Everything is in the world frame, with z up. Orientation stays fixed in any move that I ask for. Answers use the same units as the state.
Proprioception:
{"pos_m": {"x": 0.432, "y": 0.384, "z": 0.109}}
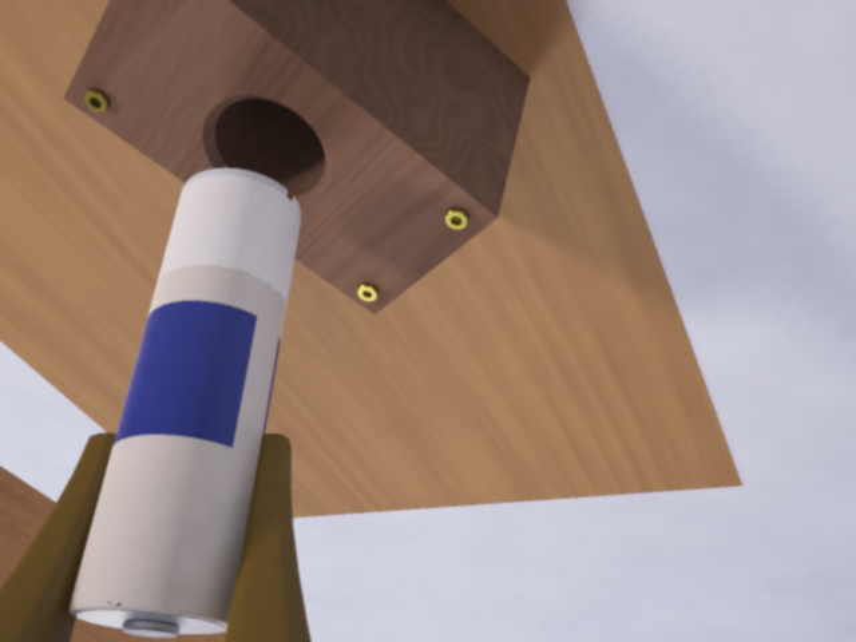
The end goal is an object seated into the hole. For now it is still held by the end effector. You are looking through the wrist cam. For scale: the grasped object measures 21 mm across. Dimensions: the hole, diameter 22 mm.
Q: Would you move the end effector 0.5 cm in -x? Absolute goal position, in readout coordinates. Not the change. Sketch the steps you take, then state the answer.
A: Now at {"x": 0.432, "y": 0.384, "z": 0.109}
Move by {"x": -0.005, "y": 0.000, "z": 0.000}
x: 0.432 - 0.005 = 0.427
y: 0.384 + 0.000 = 0.384
z: 0.109 + 0.000 = 0.109
Answer: {"x": 0.427, "y": 0.384, "z": 0.109}
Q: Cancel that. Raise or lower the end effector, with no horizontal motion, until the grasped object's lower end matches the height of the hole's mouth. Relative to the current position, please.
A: {"x": 0.000, "y": 0.000, "z": -0.014}
